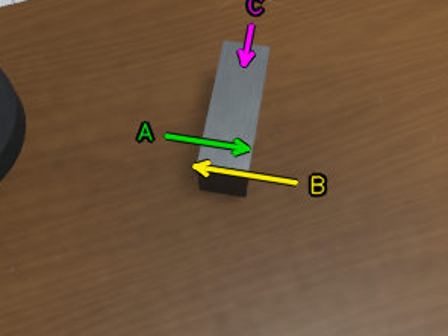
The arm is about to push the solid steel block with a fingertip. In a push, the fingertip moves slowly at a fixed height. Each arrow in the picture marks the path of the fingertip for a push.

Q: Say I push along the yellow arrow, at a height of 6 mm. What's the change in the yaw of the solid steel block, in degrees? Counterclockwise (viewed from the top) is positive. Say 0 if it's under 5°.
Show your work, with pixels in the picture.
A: The push goes from (295, 182) to (195, 166).
In the picture, it goes mostly left.
The center of mass is at (234, 117). Projected to the push's height, it's at (234, 126).
The push's line passes below the center of mass.
Pushing left, below the center of mass, turns it clockwise.
Answer: -40
